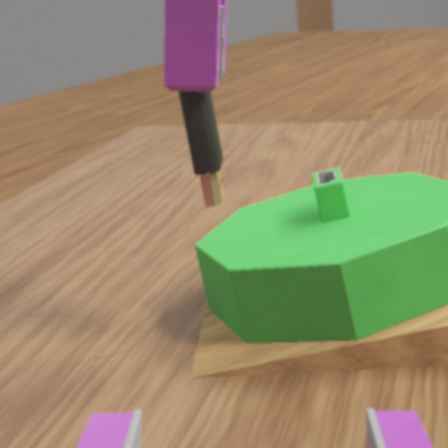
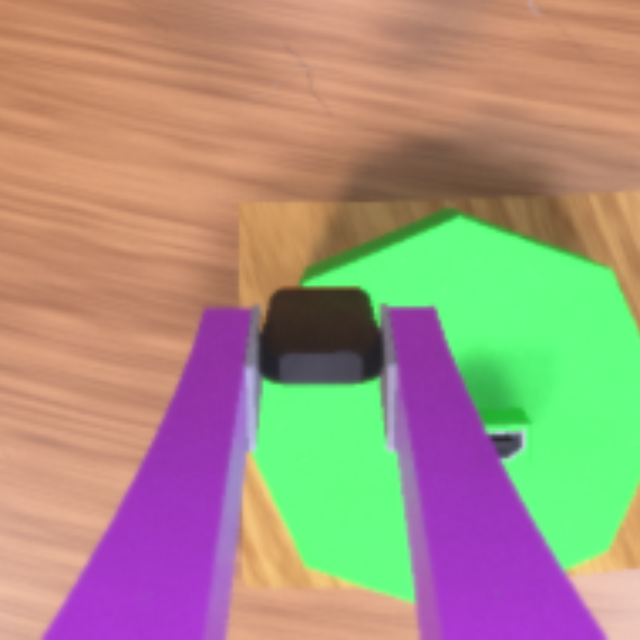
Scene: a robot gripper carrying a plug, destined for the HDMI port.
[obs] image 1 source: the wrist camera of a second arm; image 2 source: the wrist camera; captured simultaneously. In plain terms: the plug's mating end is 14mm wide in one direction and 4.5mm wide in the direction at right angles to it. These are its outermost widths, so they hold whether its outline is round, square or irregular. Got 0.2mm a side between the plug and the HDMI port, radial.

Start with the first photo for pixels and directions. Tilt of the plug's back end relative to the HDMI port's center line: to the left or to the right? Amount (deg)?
right, 2 deg

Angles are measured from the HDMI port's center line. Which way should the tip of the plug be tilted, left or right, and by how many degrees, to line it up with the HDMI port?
Right, 2 degrees

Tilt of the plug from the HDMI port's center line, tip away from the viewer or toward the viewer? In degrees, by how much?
toward, 1 deg

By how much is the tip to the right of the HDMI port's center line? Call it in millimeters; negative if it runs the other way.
-33.0

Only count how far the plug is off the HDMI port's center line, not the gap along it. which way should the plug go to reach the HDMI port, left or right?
right

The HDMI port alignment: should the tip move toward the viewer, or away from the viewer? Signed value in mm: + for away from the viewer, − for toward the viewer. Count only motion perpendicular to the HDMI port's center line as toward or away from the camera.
28.0

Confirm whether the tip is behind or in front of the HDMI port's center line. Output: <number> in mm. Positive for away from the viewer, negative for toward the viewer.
-28.0
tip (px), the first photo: [215, 199]
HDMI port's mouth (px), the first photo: [326, 177]
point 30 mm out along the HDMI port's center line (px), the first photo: [305, 82]
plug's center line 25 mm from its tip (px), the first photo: [198, 111]
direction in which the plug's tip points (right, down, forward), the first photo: [0.19, 0.98, 0.02]
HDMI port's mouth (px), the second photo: [484, 446]
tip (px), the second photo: [320, 298]
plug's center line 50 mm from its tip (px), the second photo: [320, 367]
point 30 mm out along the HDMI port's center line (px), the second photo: [507, 497]
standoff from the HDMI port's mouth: 7.6 mm
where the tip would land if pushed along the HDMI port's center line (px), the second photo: [320, 292]
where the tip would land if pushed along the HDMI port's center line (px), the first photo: [221, 226]
